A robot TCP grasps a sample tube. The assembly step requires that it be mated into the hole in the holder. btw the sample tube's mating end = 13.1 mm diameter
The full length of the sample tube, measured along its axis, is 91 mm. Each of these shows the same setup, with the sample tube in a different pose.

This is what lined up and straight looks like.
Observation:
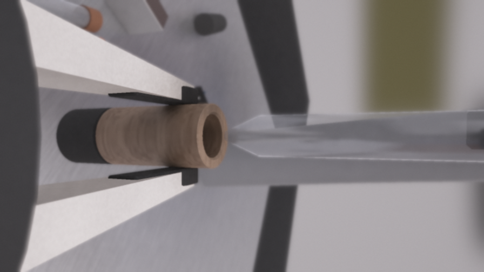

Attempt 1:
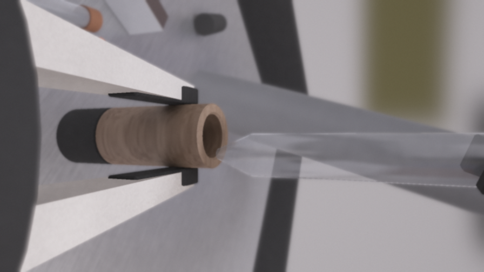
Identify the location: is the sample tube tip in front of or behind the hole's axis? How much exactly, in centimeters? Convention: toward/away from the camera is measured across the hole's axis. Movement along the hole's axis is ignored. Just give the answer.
In front, 0.44 cm
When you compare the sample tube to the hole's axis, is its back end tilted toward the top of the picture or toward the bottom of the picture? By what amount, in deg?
0 degrees
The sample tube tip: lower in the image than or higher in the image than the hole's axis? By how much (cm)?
Lower, 0.59 cm

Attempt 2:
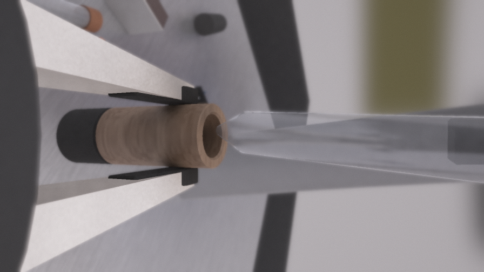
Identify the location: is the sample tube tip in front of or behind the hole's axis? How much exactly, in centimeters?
In front, 0.03 cm
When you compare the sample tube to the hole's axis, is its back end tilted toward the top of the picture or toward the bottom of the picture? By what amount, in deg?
Down, 3 degrees
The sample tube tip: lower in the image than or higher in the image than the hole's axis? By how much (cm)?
Higher, 0.19 cm

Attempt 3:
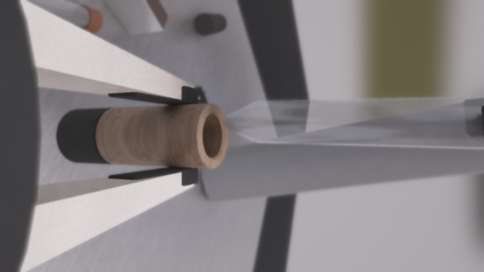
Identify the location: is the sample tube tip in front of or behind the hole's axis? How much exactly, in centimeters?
In front, 0.03 cm
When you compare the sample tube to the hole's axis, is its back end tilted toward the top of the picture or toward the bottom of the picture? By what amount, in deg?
Down, 1 degree
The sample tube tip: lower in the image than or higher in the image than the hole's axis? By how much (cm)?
Higher, 0.47 cm

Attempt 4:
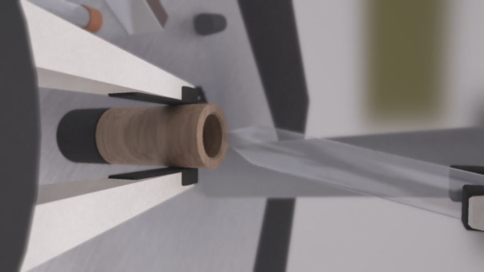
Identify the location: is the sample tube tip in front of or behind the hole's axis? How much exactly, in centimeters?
Behind, 0.35 cm
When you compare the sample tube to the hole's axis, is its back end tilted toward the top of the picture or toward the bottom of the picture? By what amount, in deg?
Down, 13 degrees
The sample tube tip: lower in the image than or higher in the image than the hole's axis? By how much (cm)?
Lower, 0.02 cm

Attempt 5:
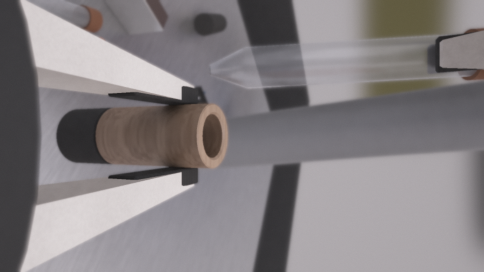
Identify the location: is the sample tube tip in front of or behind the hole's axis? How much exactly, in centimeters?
In front, 0.21 cm
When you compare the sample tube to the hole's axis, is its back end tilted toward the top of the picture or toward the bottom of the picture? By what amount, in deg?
Up, 1 degree
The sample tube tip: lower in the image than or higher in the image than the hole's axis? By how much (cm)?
Higher, 2.16 cm

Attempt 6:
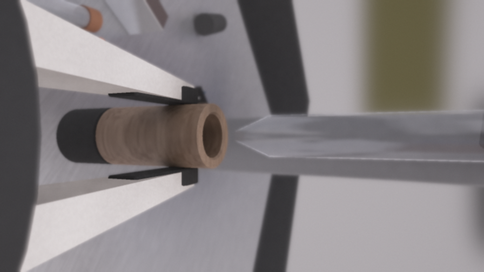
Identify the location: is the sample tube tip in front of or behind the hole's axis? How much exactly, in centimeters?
0.00 cm
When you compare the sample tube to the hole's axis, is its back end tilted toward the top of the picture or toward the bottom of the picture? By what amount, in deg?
0 degrees
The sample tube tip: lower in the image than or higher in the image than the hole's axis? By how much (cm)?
0.00 cm
